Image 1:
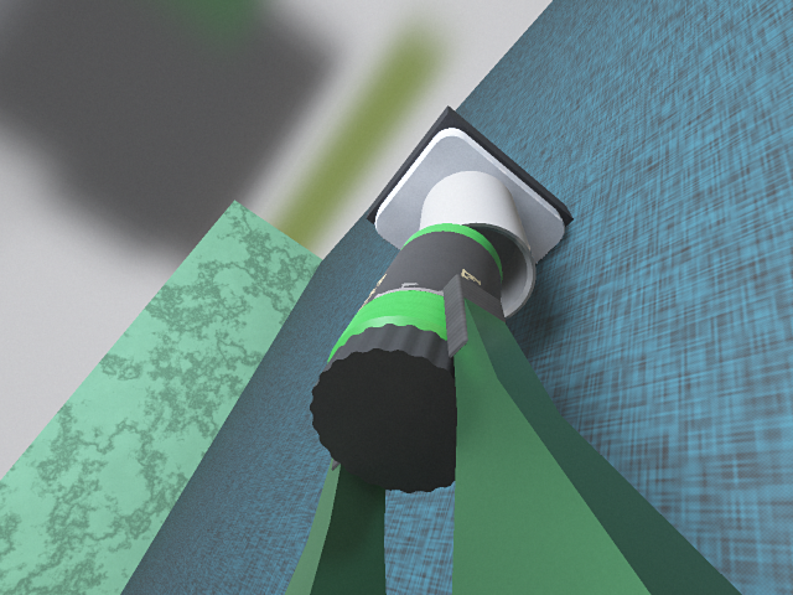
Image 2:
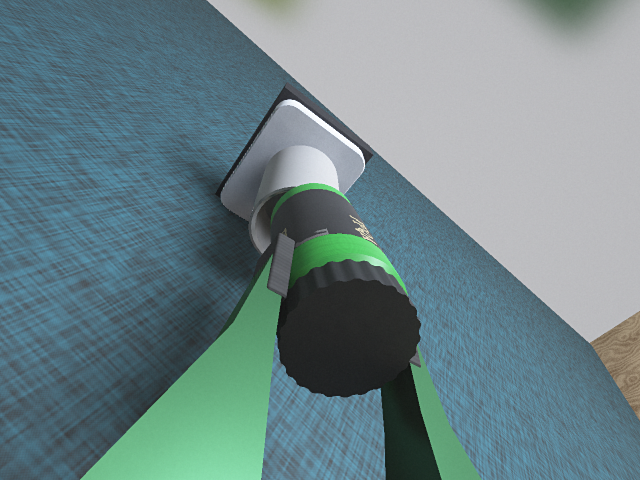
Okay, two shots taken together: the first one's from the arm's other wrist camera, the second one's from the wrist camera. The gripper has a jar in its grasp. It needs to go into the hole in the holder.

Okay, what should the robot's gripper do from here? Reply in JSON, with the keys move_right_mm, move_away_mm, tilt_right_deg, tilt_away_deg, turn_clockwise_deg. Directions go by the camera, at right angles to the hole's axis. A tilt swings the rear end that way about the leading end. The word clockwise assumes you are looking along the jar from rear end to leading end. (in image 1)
{"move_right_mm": 11.1, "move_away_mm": 11.1, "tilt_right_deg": 7, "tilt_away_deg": 8, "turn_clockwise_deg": 0}
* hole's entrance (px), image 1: (473, 279)
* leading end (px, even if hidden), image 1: (448, 273)
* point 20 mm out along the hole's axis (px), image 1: (476, 302)
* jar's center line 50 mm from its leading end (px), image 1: (429, 327)
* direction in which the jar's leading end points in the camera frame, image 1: [0.23, -0.41, 0.88]
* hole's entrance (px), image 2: (296, 230)
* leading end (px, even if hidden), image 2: (312, 223)
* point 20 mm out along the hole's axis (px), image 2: (294, 249)
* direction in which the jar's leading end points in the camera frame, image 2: [-0.13, -0.39, 0.91]
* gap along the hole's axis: 13.0 mm
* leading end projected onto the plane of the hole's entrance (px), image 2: (312, 212)
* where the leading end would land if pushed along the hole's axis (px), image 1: (448, 259)
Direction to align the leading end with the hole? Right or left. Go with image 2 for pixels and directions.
left
